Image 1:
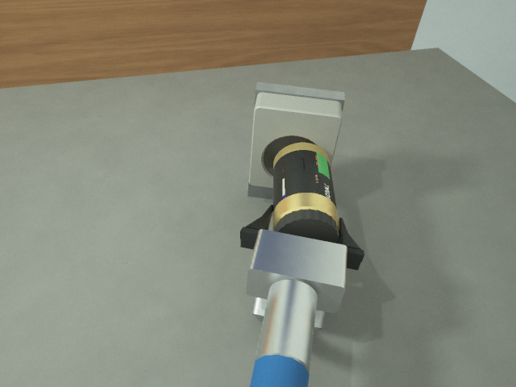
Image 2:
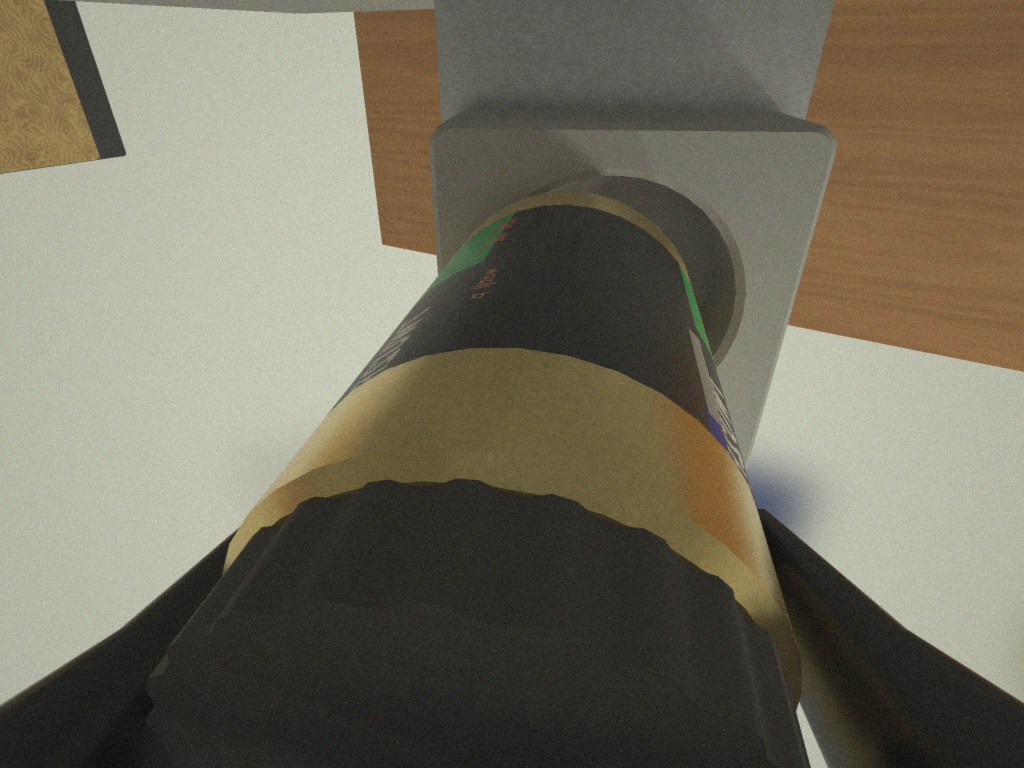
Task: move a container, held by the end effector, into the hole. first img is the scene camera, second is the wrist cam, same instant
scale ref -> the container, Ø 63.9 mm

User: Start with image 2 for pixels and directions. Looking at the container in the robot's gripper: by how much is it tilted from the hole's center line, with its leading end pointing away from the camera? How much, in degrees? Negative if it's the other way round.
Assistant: +1

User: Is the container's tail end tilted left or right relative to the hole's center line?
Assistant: Left

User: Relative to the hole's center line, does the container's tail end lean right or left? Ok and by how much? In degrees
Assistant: Left, 5°
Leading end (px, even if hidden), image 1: (301, 164)
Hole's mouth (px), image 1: (292, 161)
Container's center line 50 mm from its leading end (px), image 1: (303, 194)
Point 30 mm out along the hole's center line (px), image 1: (291, 178)
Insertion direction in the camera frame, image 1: [0.11, -0.68, 0.73]
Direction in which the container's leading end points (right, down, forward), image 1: [0.03, -0.68, 0.73]
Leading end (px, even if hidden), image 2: (566, 314)
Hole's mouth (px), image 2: (603, 311)
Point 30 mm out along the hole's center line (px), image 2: (611, 366)
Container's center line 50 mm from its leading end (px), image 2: (543, 422)
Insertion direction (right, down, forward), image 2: [0.08, -0.52, 0.85]
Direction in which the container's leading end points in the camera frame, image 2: [0.17, -0.51, 0.84]
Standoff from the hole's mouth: 3 mm
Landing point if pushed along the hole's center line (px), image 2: (566, 310)
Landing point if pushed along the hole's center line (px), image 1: (301, 162)

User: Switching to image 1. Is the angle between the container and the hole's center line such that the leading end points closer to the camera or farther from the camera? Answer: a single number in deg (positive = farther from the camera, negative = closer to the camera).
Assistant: 0

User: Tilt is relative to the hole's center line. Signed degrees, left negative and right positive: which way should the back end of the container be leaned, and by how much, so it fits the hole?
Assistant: -5°
